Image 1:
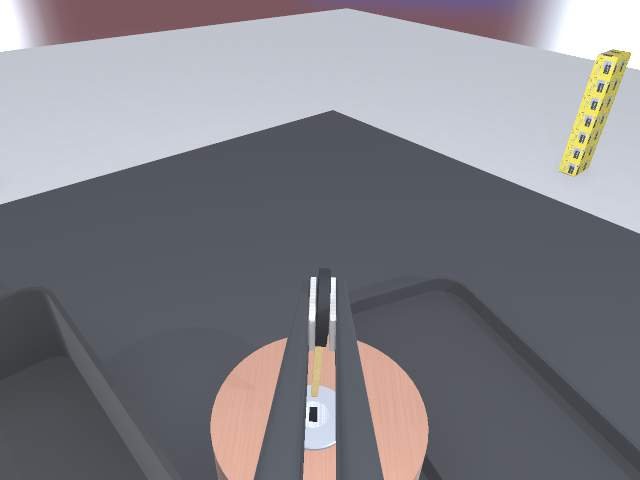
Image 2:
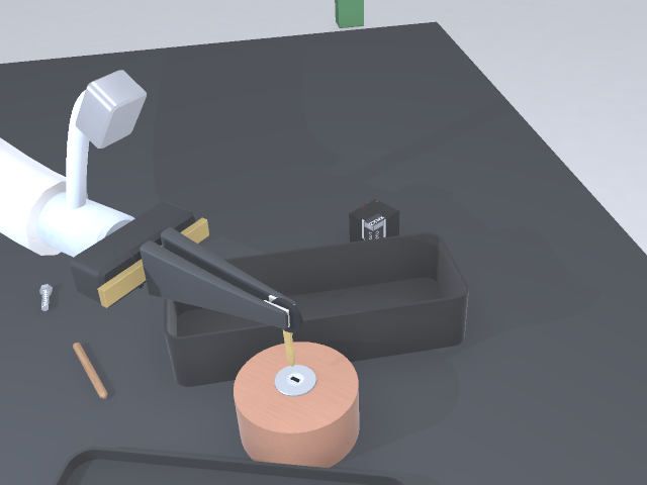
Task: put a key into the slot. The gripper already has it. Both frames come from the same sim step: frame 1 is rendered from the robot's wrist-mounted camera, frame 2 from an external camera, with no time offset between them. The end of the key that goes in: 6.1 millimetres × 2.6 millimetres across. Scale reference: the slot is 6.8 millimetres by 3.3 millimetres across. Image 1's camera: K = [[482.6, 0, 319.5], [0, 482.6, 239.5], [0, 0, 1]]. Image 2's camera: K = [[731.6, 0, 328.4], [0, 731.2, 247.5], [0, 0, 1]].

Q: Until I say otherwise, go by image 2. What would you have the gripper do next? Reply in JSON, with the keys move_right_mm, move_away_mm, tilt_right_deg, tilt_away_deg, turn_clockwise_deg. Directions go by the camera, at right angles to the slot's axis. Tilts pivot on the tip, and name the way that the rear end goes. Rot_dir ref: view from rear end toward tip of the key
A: {"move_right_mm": 0.8, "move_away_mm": -0.5, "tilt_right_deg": 2, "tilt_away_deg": 1, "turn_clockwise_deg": 0}
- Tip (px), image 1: [314, 394]
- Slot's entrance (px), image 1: [313, 414]
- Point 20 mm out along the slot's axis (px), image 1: [314, 380]
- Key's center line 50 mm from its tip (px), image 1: [323, 294]
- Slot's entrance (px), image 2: [295, 379]
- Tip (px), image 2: [292, 365]
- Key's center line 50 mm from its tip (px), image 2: [284, 309]
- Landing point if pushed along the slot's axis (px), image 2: [294, 378]
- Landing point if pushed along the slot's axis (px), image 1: [313, 416]
